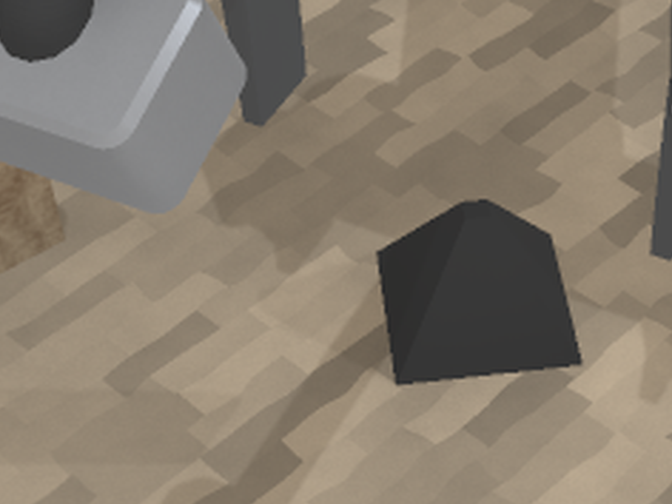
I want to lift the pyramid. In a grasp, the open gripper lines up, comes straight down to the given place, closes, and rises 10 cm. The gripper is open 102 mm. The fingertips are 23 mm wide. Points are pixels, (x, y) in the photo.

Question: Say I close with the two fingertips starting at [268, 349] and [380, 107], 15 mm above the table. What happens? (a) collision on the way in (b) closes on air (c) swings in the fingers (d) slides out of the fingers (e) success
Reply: b
